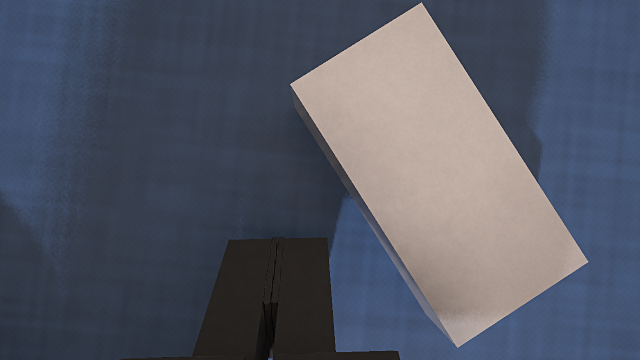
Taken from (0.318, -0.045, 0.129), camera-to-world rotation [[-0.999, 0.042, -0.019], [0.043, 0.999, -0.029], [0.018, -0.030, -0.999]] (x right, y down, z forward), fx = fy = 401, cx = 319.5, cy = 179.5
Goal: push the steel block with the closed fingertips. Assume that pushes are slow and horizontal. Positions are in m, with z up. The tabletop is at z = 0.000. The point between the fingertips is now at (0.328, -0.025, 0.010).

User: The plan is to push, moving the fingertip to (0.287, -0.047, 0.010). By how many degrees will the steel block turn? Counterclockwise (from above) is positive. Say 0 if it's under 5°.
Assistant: 0

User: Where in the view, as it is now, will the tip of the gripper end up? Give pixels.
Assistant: (414, 179)

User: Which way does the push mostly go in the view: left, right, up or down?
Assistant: right

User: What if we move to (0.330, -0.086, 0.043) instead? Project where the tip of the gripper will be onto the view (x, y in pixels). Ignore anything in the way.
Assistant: (246, 2)
